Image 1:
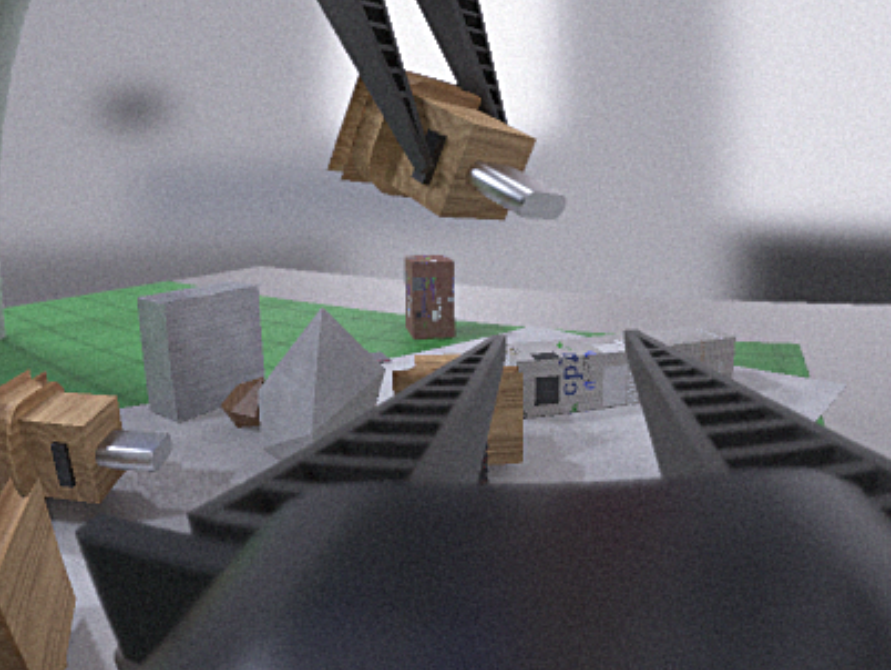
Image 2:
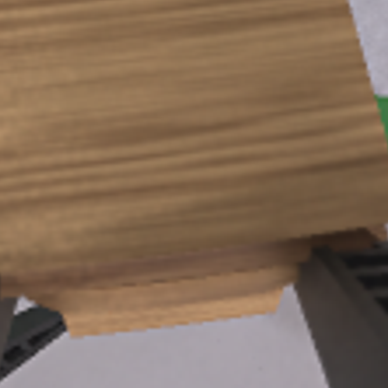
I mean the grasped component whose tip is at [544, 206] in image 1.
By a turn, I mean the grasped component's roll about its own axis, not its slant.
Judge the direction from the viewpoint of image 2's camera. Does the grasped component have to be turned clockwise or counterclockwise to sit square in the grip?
Clockwise
